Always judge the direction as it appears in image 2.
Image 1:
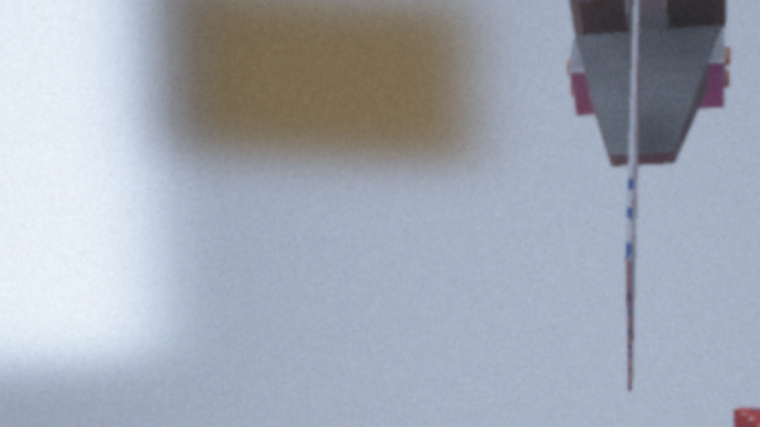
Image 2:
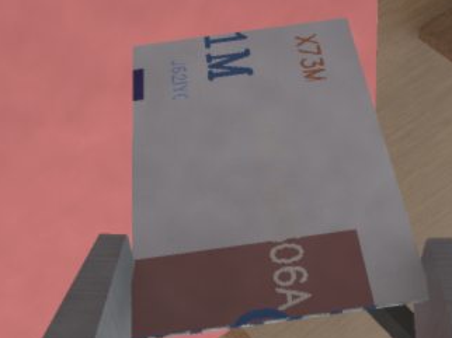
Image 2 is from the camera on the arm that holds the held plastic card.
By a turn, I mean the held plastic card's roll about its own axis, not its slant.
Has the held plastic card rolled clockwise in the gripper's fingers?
no
